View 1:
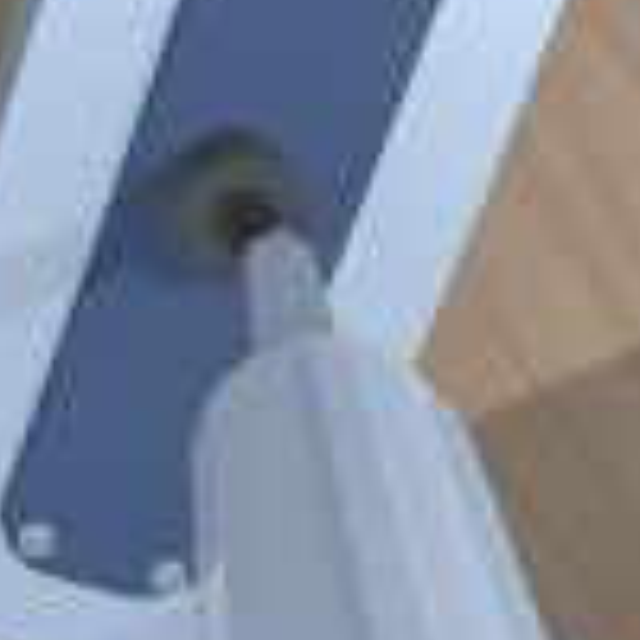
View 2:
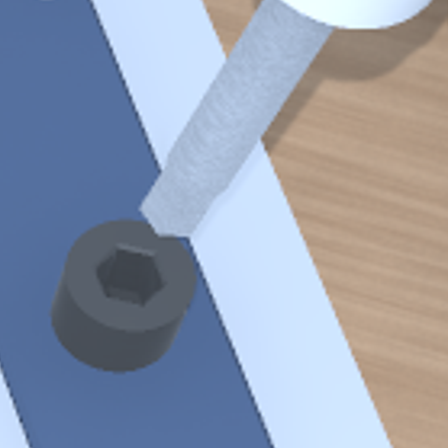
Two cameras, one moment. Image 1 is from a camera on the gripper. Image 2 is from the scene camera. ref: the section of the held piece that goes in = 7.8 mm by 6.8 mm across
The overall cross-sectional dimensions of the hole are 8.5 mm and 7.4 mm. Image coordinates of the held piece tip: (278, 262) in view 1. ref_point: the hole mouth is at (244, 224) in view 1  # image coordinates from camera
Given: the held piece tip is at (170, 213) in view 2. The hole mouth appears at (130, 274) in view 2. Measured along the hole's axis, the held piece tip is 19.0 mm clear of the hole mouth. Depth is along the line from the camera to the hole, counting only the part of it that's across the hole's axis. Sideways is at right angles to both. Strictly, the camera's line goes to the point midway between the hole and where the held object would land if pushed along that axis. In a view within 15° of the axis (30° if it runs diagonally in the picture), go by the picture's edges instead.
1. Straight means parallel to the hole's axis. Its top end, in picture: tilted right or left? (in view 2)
right
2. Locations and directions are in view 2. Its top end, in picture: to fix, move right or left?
left
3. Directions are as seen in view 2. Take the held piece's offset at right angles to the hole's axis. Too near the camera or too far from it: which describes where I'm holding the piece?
Too near the camera.
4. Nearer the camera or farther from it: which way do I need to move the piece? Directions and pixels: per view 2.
Farther from it.
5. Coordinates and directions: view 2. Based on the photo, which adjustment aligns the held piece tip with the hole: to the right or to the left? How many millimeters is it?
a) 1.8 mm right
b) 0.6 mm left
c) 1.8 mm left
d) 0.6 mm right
c
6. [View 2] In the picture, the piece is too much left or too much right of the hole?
Too much right
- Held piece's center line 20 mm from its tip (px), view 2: (229, 121)
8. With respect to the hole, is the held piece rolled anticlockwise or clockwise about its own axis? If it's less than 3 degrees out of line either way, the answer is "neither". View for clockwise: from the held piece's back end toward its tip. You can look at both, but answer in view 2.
Anticlockwise
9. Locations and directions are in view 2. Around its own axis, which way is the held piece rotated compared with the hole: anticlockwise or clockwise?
Anticlockwise
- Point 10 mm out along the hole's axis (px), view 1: (256, 256)
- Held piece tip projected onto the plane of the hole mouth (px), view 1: (253, 200)
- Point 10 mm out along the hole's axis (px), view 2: (146, 232)
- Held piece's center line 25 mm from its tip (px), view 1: (296, 340)
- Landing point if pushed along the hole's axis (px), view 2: (138, 295)
